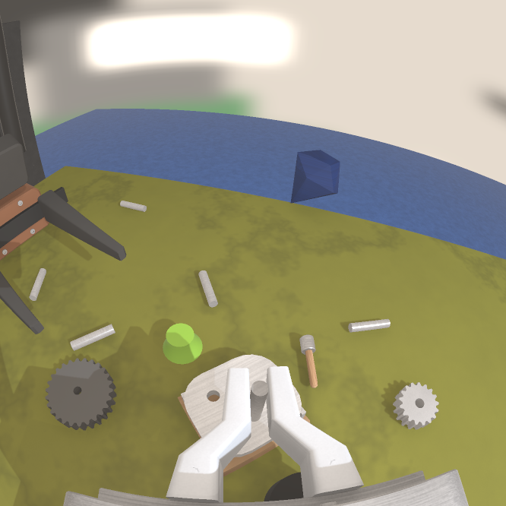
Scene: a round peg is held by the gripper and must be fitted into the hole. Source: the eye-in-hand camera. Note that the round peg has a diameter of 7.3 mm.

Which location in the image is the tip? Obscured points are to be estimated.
(253, 415)
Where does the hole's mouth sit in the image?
(213, 395)
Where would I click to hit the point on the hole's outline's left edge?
(206, 396)
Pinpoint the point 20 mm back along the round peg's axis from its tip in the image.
(256, 401)
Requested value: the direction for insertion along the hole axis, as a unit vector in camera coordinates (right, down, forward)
[-0.02, 0.81, 0.59]
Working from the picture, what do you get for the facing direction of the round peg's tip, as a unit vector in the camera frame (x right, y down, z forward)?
[-0.06, 0.78, 0.62]
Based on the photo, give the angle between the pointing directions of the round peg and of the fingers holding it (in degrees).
85
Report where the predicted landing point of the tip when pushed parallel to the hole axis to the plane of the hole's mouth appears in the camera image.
(252, 422)
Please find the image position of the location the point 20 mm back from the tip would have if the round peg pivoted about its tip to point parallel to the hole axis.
(255, 400)
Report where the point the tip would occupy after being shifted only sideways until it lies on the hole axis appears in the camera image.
(211, 386)
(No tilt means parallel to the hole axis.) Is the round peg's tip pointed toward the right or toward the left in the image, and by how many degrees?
Toward the left, 2°
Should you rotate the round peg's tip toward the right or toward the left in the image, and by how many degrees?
Toward the right, 2°
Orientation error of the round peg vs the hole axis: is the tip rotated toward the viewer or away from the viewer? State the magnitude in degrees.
3° away
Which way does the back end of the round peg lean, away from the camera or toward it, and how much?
Toward the camera, 3 degrees.
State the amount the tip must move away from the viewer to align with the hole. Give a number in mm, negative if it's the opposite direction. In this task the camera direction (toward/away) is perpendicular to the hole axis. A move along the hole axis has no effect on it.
18
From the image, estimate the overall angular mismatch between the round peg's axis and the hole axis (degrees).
3
